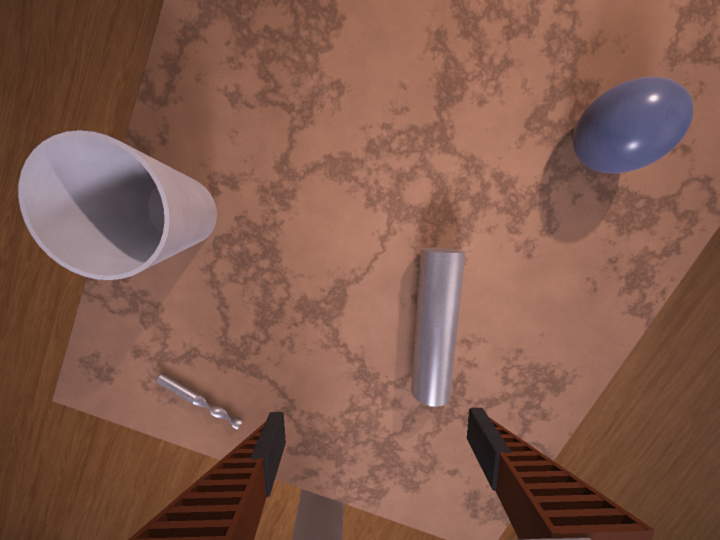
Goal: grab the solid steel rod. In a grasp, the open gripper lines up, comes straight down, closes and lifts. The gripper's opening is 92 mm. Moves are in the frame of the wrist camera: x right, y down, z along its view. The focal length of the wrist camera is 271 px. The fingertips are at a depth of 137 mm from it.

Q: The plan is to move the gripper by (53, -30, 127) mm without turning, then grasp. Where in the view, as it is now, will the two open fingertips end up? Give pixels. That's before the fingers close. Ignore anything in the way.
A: (376, 320) and (470, 318)

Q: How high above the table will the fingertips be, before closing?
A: 13 mm

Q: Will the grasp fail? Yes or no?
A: No

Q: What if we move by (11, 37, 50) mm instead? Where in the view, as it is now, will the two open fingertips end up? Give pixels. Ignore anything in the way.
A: (321, 439) and (455, 436)

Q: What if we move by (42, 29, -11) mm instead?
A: (369, 503) and (565, 498)

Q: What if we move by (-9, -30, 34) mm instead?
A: (285, 347) and (431, 345)
